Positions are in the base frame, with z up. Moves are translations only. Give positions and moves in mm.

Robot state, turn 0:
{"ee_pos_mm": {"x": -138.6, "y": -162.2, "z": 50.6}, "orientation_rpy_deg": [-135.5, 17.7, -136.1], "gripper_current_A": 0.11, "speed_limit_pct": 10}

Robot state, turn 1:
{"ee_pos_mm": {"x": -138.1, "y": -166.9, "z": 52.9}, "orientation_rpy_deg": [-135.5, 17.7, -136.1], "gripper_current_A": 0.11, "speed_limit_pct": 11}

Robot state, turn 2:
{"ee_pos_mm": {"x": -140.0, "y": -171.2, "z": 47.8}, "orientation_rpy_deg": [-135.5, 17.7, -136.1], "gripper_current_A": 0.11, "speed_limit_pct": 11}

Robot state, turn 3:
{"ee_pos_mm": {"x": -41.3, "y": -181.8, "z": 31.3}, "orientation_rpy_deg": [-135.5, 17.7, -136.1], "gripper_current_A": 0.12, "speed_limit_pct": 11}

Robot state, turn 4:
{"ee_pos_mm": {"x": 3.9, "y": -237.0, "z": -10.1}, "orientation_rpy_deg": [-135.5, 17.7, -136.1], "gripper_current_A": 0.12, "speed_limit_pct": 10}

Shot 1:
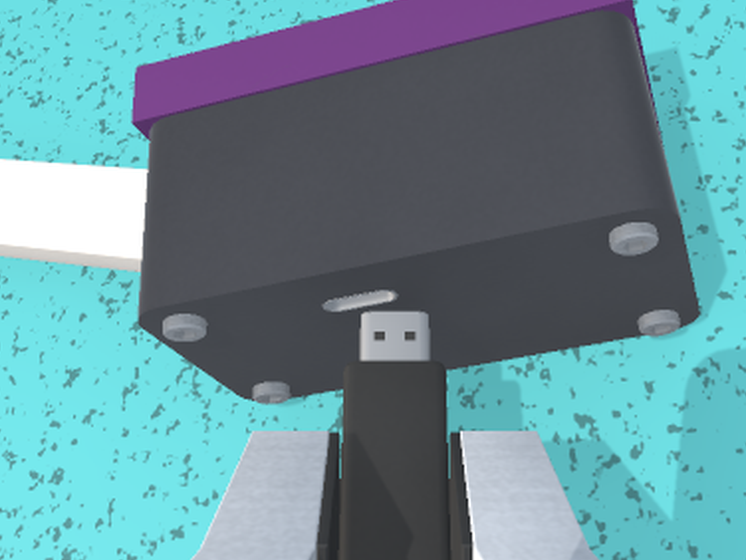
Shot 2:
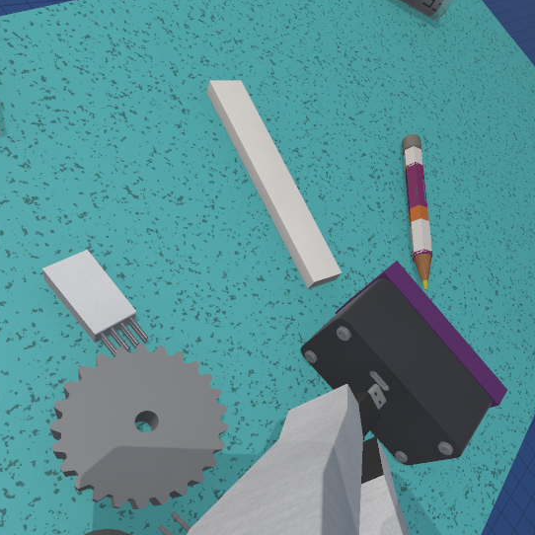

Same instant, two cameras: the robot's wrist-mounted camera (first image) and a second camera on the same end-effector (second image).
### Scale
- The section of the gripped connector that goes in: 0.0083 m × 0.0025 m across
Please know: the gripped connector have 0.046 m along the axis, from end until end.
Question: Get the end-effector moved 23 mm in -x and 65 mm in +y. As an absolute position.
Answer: {"x": -19.1, "y": -172.0, "z": -10.1}
